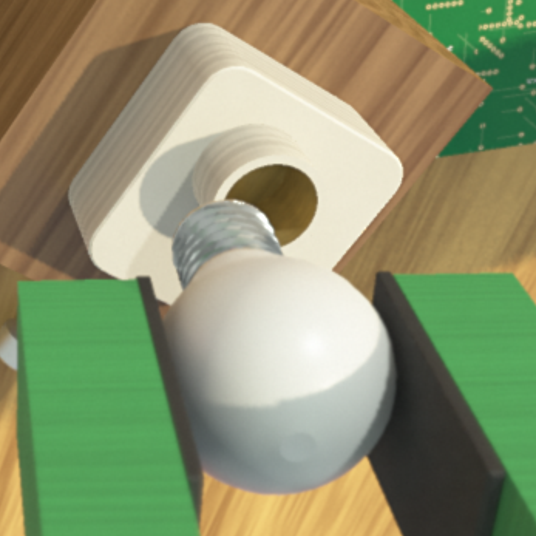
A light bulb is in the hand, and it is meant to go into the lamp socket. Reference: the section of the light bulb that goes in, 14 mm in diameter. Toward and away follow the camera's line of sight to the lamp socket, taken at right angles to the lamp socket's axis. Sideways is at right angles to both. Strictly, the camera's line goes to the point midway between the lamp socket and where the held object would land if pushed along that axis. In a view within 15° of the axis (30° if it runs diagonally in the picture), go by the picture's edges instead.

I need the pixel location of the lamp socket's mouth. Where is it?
(269, 208)
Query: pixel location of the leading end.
(221, 242)
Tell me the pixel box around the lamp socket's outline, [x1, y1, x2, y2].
[221, 164, 318, 250]
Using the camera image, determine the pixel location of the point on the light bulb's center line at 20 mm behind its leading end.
(251, 324)
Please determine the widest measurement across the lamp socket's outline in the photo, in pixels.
101
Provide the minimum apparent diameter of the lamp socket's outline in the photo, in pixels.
82
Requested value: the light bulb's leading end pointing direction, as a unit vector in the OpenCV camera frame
[0.00, -0.47, 0.88]
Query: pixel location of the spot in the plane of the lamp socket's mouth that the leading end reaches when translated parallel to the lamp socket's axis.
(182, 173)
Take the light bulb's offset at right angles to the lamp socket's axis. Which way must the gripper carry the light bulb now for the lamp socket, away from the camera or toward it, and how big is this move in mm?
Away from the camera, 12.9 mm.
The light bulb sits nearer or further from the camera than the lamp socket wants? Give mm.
Nearer, 12.9 mm.
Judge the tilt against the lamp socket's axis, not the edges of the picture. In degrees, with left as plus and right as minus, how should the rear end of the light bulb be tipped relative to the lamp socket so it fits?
-4°
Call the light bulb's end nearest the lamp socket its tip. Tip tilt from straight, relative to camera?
3° away from the camera.
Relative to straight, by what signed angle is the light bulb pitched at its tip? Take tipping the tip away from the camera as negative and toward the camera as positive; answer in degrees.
-3°
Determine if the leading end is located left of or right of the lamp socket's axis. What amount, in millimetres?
8.2 mm left
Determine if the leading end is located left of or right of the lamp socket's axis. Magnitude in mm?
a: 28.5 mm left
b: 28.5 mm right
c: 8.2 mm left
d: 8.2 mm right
c
